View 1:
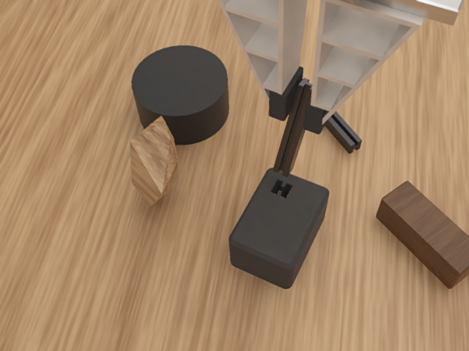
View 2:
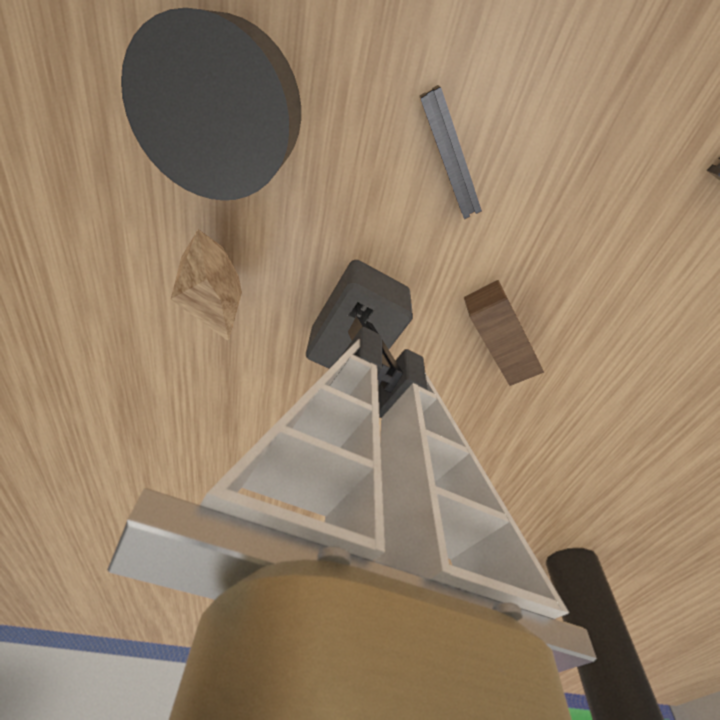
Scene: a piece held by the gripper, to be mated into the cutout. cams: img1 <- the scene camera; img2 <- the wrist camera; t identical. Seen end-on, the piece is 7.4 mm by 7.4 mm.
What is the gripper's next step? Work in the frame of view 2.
Tilt the piece's rear end 11.5° left and 15.4° farther from the camera, pivoting on its tip. Shift the piece 1.5 mm farther from the camera. Then push it straight in.
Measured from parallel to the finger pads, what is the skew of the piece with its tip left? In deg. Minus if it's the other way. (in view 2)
3.7
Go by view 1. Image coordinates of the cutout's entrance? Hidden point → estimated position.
(281, 188)
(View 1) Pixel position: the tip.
(282, 170)
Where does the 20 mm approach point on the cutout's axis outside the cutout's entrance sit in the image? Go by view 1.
(283, 164)
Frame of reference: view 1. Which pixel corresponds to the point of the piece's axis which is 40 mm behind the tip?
(304, 97)
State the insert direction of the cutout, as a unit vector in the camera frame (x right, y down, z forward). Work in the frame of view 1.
[0.03, 0.56, 0.83]
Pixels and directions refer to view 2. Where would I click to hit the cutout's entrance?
(360, 313)
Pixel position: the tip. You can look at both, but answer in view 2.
(359, 327)
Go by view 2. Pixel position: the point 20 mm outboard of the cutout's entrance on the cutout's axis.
(358, 340)
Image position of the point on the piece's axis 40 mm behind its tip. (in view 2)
(382, 369)
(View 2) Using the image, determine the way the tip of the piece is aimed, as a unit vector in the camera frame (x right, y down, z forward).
[-0.17, -0.40, 0.90]
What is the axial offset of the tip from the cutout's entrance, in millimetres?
13.1 mm
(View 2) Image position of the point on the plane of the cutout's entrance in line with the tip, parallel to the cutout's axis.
(361, 310)
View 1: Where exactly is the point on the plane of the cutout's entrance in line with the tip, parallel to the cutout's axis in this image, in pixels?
(281, 185)
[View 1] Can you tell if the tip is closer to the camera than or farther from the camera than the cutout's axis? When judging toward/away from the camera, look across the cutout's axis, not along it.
farther
